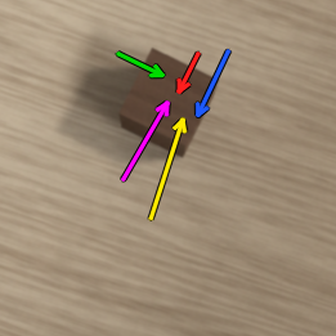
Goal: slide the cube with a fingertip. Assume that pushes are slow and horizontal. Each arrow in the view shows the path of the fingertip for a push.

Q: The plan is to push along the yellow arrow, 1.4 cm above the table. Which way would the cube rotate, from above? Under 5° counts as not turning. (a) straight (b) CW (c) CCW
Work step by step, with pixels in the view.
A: The push goes from (150, 218) to (182, 119).
In the view, it goes mostly up.
The center of mass is at (168, 104).
The push's line passes right of the center of mass.
Pushing up, right of the center of mass, turns it counterclockwise.
Answer: c
